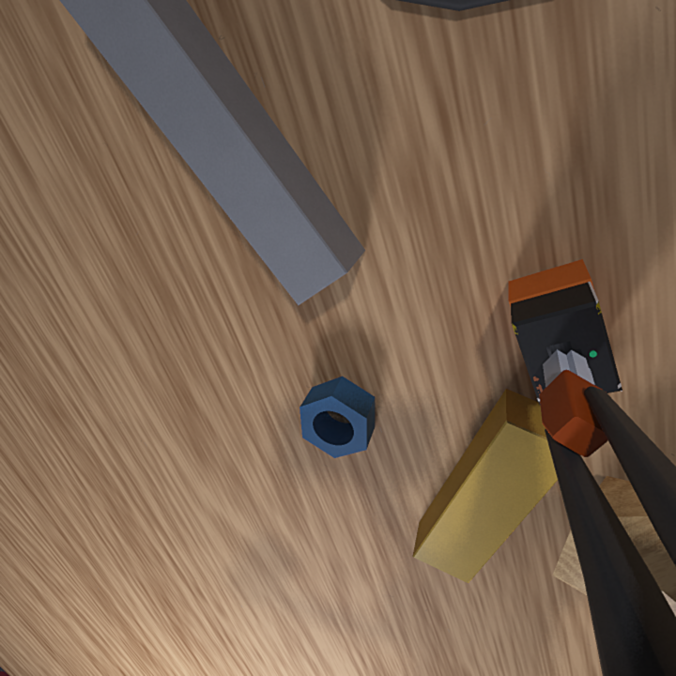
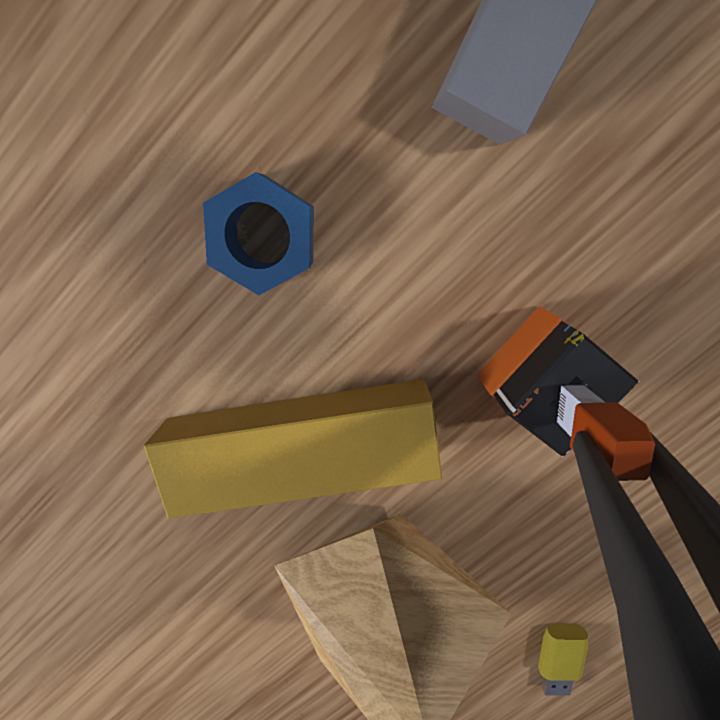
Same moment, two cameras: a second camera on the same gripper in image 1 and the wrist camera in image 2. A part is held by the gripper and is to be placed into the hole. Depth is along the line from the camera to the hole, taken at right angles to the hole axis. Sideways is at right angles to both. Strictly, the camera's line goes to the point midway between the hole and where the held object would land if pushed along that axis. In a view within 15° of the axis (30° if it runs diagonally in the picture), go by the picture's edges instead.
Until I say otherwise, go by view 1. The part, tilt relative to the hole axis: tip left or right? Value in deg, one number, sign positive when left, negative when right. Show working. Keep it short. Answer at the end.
Tip at (566, 366)
30 mm back along its center line: (579, 426)
If it were straight, that would be at (579, 427)
The difference has a component of 0.2 px left
At about 4.35 px/mm, that's 0.2 / 4.35 = 0.0 mm
Its rear end leans asin(0.0 / 30) = 0° that way
So: 0
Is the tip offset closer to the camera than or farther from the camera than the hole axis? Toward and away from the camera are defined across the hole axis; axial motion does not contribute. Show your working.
View 1: tip at (566, 366), hole at (562, 360)
View 2: tip at (570, 403), hole at (570, 397)
Let g be the gap along the axis, d the offset away from view 1's camera, and s the offset to the right in view 1
s ≈ 0.5 mm
In view 1 it looks 2.1 mm out along the axis: 0.52 g + 0.86 d = 2.1
In view 2 it looks 1.4 mm across the axis (down is positive): 1.0 d + 0.02 s = 1.4
Solving: g = 1.7 mm, d = 1.4 mm
So: farther
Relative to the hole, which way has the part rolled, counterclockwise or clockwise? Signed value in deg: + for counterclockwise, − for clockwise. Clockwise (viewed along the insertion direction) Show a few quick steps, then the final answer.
Across its tip, its midline runs from (556, 376) to (575, 356)
Matched to the hole, that would run from (550, 369) to (581, 363)
So it's rolled about 39° counterclockwise
So: +39
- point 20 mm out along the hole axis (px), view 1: (570, 396)
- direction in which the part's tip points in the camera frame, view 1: [0.30, -0.46, 0.83]
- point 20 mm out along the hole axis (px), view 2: (602, 426)
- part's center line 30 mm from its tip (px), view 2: (623, 452)
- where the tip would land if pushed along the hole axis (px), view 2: (567, 401)
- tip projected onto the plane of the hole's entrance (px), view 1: (565, 363)
